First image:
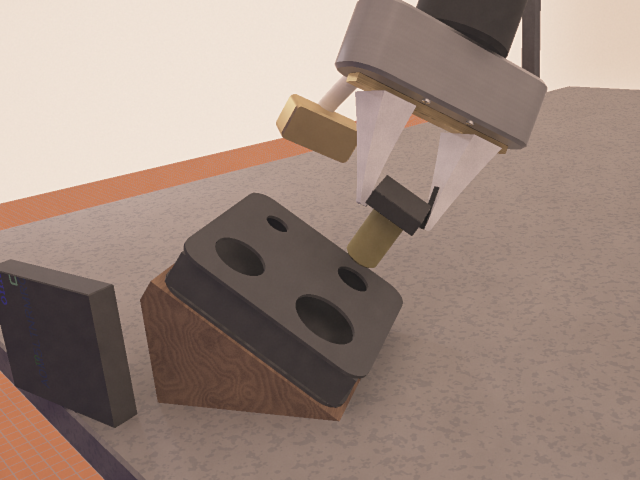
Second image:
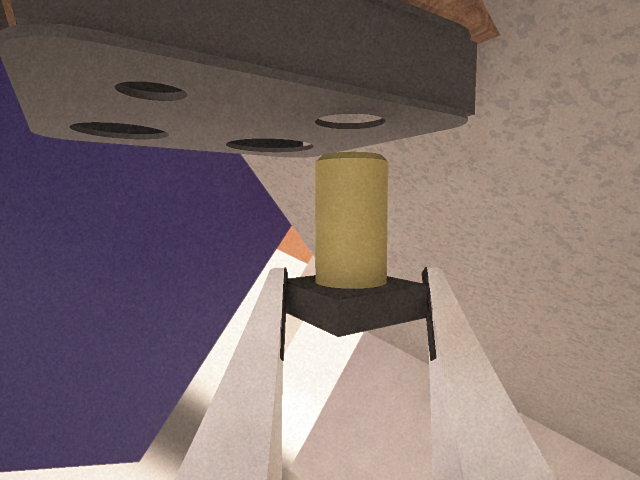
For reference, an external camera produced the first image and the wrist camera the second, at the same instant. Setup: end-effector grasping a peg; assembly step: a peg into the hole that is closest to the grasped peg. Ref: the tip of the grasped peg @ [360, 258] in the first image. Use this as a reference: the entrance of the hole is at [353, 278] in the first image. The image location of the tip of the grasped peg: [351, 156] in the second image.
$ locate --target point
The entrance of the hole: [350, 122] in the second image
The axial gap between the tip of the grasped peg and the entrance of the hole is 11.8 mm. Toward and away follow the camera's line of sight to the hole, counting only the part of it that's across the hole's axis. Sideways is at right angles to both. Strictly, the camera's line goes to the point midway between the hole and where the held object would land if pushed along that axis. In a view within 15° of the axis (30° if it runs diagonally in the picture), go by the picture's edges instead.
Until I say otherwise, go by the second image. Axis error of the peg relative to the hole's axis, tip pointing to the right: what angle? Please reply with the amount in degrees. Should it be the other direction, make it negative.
0
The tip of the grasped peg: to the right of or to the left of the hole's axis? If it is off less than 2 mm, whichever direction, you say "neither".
neither
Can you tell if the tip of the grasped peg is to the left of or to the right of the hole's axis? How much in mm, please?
Right, 0.5 mm
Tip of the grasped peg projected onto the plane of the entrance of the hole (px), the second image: [351, 116]
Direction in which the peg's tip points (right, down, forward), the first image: [-0.51, 0.74, 0.44]
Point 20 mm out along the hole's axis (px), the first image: [369, 255]
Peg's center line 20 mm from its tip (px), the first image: [377, 234]
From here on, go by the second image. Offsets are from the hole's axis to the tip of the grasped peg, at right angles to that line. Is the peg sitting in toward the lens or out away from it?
in
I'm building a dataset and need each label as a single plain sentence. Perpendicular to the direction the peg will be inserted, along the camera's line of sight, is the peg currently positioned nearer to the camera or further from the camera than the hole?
It is positioned nearer to the camera.
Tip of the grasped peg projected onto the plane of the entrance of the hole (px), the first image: [350, 271]
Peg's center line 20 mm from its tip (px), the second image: [351, 220]
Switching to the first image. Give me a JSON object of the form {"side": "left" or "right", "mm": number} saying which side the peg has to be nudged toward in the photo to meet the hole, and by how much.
{"side": "right", "mm": 4.1}
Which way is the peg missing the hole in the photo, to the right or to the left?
It's missing it to the left.
